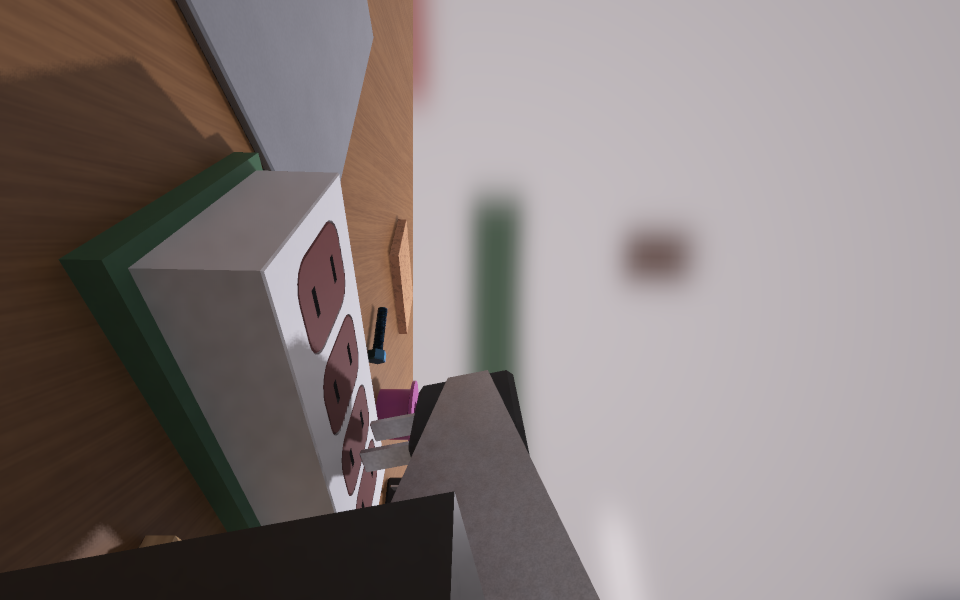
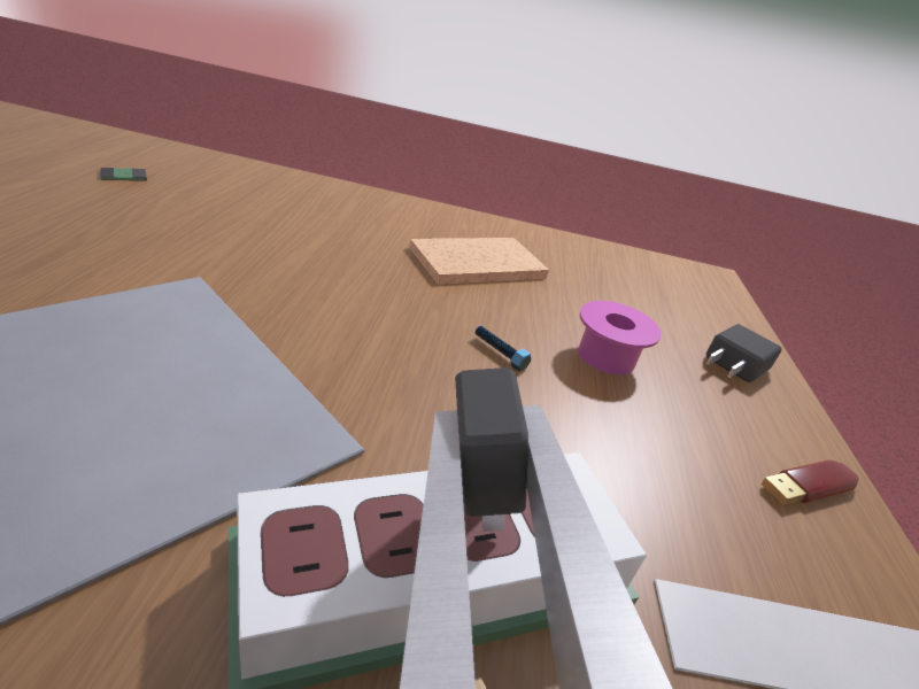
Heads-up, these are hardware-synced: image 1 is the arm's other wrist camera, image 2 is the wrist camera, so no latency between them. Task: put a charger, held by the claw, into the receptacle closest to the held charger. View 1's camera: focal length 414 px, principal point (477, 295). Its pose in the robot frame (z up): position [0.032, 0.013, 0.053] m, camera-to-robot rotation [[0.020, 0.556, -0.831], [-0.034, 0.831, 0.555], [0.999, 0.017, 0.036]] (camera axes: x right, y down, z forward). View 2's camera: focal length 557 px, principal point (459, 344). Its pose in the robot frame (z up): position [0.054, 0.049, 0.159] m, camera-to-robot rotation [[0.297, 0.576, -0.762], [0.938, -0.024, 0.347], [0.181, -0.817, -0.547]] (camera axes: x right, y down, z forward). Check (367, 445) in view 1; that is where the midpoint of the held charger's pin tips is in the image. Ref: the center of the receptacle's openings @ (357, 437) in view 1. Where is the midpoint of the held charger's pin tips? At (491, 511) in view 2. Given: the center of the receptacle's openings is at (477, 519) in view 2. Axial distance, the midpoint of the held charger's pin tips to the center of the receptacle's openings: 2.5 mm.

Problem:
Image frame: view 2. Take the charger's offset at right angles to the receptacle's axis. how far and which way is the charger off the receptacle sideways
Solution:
3.2 mm right

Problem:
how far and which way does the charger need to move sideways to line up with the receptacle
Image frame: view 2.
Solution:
3.2 mm left

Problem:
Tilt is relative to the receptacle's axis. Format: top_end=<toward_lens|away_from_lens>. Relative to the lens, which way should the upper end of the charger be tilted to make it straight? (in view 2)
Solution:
top_end=away_from_lens

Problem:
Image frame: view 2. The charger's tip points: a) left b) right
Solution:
b

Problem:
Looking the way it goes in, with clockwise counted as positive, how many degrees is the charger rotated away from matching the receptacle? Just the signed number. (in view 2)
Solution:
+16

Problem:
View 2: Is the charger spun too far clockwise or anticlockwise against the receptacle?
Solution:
clockwise
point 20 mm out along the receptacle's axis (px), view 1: (429, 437)
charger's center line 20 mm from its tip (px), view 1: (436, 433)
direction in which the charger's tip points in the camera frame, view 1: [-0.98, 0.20, 0.04]
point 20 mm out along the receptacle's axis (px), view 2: (492, 474)
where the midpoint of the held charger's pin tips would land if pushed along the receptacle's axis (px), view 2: (489, 517)
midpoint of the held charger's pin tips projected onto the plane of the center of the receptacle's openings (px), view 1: (359, 445)
